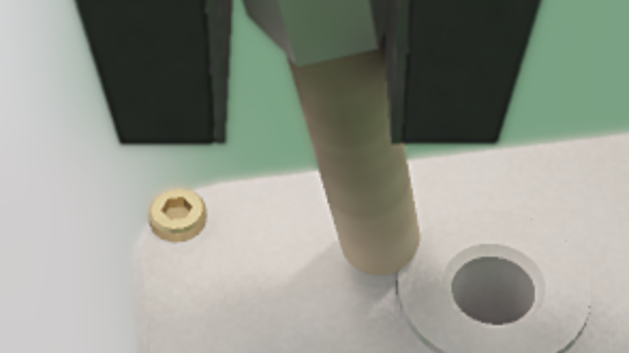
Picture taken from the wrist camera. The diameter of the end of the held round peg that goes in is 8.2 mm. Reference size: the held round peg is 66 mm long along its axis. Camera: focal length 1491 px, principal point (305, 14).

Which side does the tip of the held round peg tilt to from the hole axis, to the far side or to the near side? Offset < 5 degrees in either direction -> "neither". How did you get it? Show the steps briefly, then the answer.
Tip at (380, 238)
30 mm back along its center line: (347, 97)
If it were straight, that would be at (390, 25)
The difference has a component of 66.1 px to the near side
At about 8.2 px/mm, that's 66.1 / 8.2 = 8.1 mm
Its back end leans asin(8.1 / 30) = 16° that way, so its tip points to the far side
So: far side
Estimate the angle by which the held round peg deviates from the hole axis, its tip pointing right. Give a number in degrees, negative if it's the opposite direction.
5
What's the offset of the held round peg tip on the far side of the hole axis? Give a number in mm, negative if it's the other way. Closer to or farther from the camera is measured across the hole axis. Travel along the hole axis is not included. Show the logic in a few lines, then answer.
Tip at (380, 238), hole at (494, 284)
Gap along the axis ≈ 1.2 mm
Pushed straight in, it lands at (379, 246)
Its miss has a component of 25.8 px to the far side
Scale that way ≈ 7.94 px/mm
Offset = 25.8 / 7.94 = 3.2 mm
So: 3.2
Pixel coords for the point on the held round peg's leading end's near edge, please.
(377, 272)
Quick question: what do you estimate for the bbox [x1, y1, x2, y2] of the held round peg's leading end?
[344, 206, 416, 272]
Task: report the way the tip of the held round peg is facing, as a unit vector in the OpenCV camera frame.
[0.13, 0.53, 0.84]
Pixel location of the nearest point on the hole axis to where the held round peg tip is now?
(495, 277)
